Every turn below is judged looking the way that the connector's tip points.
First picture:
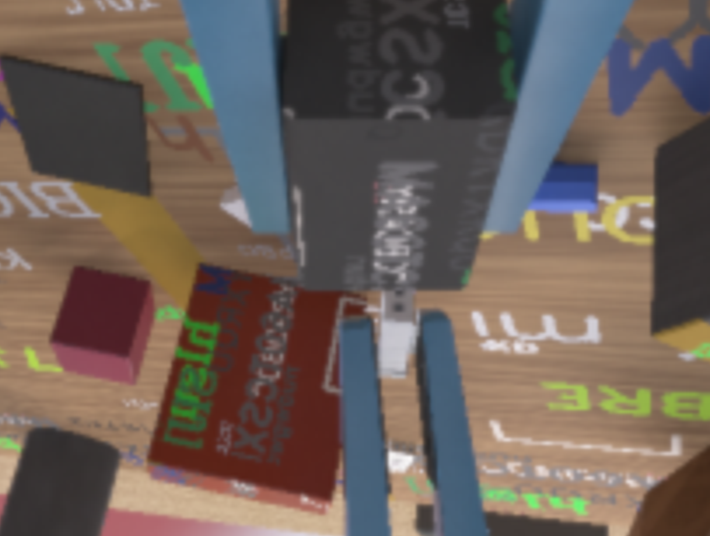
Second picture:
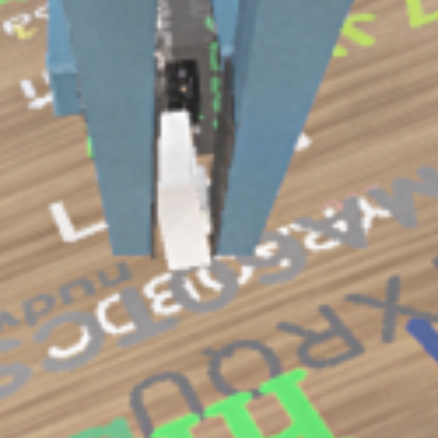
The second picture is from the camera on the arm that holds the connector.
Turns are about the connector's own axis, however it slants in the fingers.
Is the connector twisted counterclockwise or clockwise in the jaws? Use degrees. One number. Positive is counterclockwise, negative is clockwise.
11.1
